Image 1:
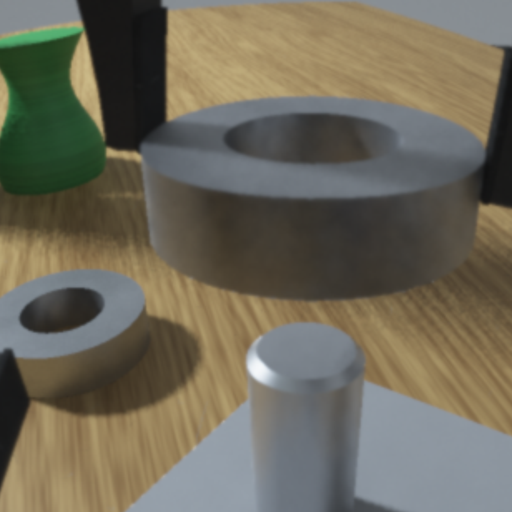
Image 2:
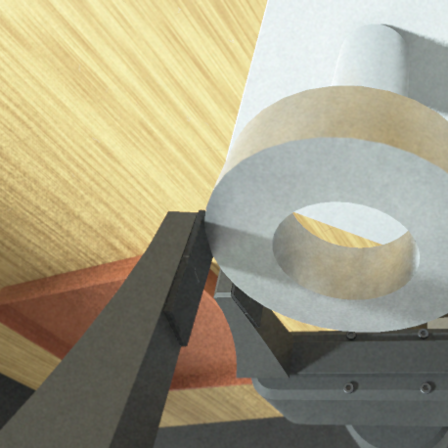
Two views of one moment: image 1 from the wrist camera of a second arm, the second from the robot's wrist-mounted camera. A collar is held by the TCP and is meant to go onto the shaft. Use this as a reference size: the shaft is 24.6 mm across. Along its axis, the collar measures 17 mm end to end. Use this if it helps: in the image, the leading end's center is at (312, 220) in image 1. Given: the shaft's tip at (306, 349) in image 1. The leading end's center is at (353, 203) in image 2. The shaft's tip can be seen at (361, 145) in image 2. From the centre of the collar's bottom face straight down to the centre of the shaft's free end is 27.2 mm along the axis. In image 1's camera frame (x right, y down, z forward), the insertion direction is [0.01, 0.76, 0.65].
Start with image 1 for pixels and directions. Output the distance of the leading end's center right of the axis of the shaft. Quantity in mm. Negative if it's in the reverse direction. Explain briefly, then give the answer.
Leading end at (312, 220), shaft at (306, 349)
Gap along the axis ≈ 27.2 mm
Pushed straight on, it lands at (310, 340)
Its miss has a component of 4.4 px right
Scale that way ≈ 4.85 px/mm
Offset = 4.4 / 4.85 = 0.9 mm
Final answer: 0.9

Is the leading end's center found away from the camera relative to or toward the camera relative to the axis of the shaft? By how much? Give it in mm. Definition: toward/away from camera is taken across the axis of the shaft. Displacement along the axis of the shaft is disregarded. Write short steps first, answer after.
Image 1: leading end at (312, 220), shaft at (306, 349)
Image 2: leading end at (353, 203), shaft at (361, 145)
Let g be the gap along the axis, d the offset away from image 1's camera, and s the offset to the right in image 1
s ≈ 0.9 mm
In image 1 it looks 24.2 mm out along the axis: 0.82 g + 0.57 d = 24.2
In image 2 it looks 13.5 mm out along the axis: 0.59 g - 0.78 d - 0.2 s = 13.5
Solving: g = 27.3 mm, d = 3.1 mm
Final answer: 3.1 mm away
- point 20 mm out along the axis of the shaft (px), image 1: (307, 262)
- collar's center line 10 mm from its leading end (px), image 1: (312, 171)
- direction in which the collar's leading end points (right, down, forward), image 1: [0.01, 0.76, 0.65]
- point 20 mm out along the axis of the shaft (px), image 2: (354, 193)
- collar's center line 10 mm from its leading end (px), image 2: (348, 233)
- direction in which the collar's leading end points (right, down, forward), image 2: [0.12, -0.76, 0.64]
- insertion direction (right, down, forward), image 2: [0.11, -0.76, 0.64]
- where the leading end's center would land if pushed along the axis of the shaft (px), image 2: (363, 136)
